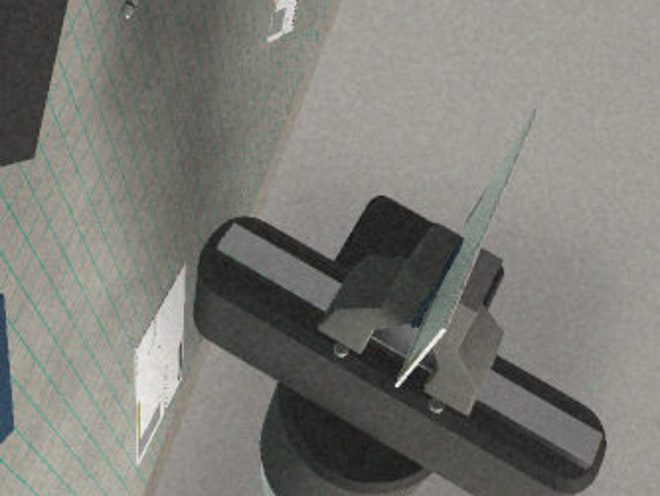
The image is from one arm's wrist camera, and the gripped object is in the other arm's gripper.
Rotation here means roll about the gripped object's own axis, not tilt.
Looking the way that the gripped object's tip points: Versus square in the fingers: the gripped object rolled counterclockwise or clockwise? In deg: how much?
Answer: Clockwise, 5°
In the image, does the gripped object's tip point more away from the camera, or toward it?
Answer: Toward
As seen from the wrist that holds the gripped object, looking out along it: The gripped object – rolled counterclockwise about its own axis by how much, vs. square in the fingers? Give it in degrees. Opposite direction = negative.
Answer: -5
